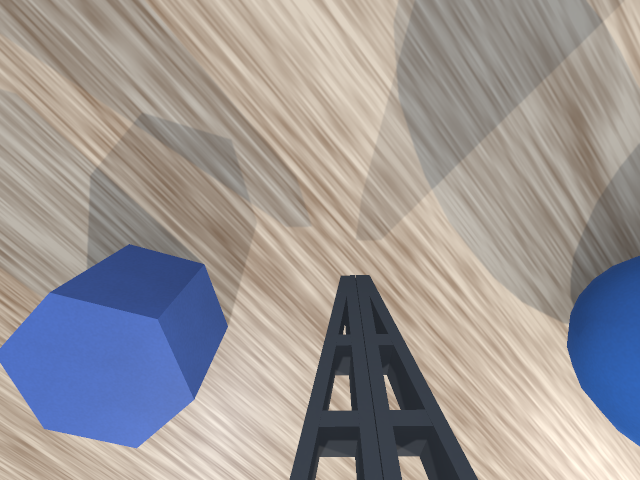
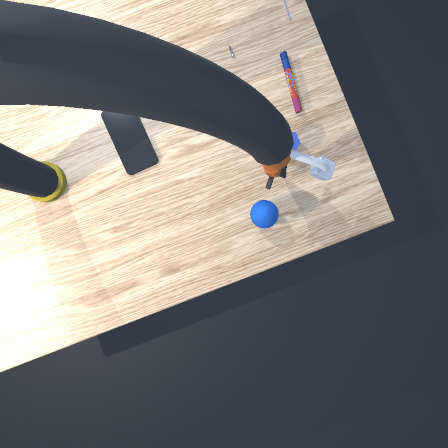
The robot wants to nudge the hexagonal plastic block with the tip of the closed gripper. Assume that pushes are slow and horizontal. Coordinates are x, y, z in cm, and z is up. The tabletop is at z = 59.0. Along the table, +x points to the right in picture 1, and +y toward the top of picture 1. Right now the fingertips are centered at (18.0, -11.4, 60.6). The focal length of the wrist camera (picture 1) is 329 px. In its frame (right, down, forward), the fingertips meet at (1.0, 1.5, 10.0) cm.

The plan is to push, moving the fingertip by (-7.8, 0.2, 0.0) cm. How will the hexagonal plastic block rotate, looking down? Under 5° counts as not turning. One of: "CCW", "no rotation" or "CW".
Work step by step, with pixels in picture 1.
The push goes from (354, 288) to (96, 282).
In picture 1, it goes mostly left.
The center of mass is at (132, 337). Projected to the push's height, it's at (135, 334).
The push's line passes above the center of mass.
Pushing left, above the center of mass, turns it counterclockwise.
Answer: CCW

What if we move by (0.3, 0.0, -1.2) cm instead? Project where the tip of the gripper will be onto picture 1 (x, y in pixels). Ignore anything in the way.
(358, 272)

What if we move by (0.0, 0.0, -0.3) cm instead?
(353, 284)

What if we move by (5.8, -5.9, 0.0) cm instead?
(508, 435)

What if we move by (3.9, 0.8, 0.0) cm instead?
(488, 265)

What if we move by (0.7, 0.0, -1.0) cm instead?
(371, 275)

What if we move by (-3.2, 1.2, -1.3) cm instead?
(253, 238)
